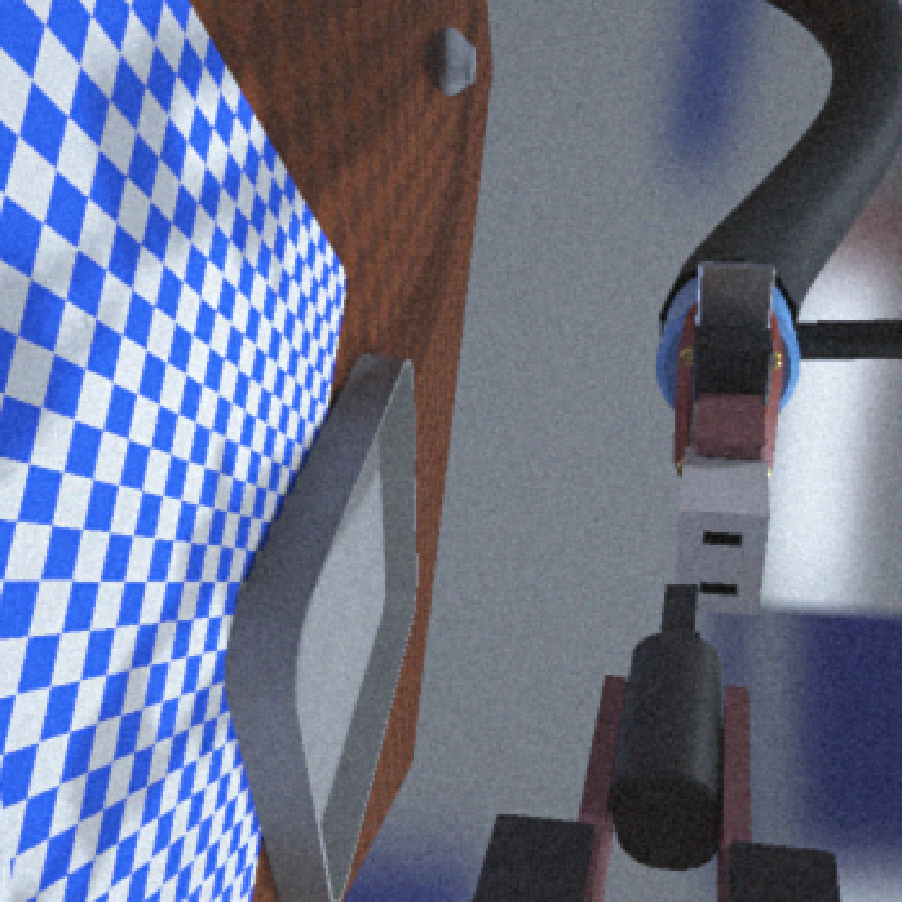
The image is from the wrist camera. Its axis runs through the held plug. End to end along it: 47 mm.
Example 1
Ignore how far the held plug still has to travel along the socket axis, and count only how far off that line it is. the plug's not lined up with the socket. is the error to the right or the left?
to the left

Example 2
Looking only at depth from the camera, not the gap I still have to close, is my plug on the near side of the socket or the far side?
It's on the far side.

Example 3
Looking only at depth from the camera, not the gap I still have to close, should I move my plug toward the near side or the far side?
Toward the near side.

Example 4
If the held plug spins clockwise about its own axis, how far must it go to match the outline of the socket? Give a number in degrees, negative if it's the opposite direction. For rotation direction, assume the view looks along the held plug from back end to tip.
5

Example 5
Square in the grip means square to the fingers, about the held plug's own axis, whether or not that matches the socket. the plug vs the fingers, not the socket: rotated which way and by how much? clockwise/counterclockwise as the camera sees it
counterclockwise, 5°

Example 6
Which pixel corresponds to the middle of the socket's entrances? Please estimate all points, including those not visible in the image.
[719, 564]

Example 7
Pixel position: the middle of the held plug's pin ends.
[683, 610]

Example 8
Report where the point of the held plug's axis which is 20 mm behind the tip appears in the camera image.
[676, 686]

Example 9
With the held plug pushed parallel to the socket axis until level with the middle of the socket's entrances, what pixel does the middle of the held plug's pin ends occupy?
[684, 601]

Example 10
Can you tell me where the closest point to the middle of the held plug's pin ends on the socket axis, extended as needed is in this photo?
[719, 572]
